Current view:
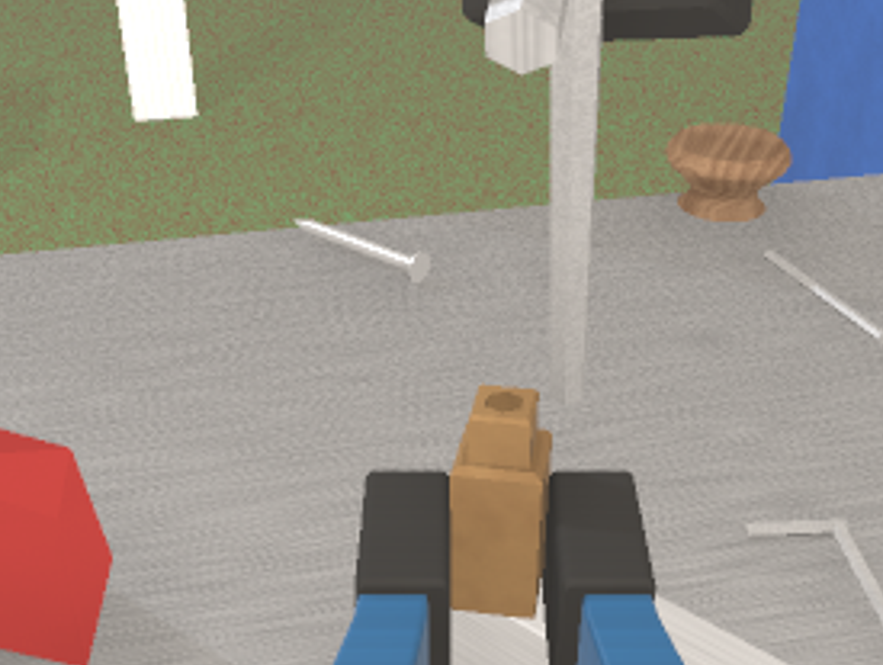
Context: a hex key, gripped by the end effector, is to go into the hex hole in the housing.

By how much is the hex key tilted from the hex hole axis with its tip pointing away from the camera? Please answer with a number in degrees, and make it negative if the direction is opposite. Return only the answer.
27
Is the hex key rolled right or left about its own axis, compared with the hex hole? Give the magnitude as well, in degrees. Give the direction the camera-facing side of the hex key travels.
Unclear from this view: probably between 29° left and 11° right. A closer look or another angle would help.
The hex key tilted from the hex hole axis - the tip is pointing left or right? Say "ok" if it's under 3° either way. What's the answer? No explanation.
ok
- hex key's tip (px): (566, 391)
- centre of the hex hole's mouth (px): (504, 401)
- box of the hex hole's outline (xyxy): [485, 391, 523, 412]
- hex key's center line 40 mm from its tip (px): (575, 77)
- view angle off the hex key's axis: 32°
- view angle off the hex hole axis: 59°
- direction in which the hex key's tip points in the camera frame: [0.07, 0.51, 0.86]
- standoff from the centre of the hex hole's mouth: 1.9 mm
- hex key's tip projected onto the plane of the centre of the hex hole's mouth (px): (565, 408)
